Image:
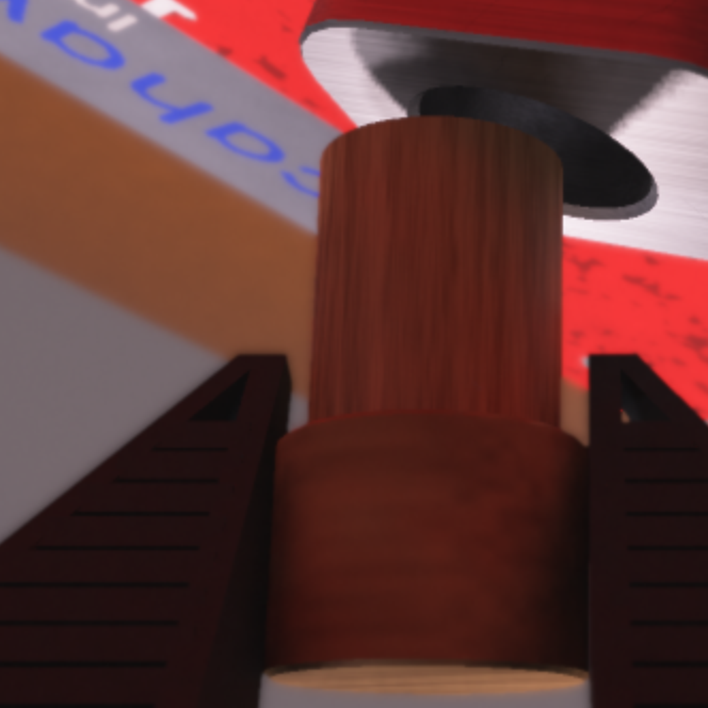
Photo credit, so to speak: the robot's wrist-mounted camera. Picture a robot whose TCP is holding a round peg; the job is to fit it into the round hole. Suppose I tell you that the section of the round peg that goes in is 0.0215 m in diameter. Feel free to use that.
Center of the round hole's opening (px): (531, 157)
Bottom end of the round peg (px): (442, 169)
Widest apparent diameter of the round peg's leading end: 241 px
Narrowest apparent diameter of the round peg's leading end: 98 px
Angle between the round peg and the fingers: 24.9°
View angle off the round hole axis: 67.8°
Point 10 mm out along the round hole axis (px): (494, 257)
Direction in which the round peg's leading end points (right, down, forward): [0.00, -0.96, 0.29]
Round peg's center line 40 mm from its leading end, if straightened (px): (275, 595)
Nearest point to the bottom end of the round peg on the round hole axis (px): (518, 192)
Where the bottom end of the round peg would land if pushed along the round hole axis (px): (455, 134)
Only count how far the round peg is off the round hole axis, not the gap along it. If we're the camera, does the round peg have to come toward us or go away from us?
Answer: toward us
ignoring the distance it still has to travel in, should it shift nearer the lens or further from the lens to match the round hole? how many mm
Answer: nearer the lens, 1.5 mm
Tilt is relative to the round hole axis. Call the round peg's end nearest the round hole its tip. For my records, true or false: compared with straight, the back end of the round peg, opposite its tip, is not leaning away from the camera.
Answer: True
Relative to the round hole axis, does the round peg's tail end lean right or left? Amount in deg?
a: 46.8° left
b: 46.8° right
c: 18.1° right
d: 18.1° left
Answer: c
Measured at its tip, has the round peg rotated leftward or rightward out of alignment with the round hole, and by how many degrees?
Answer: Leftward, 18.1°
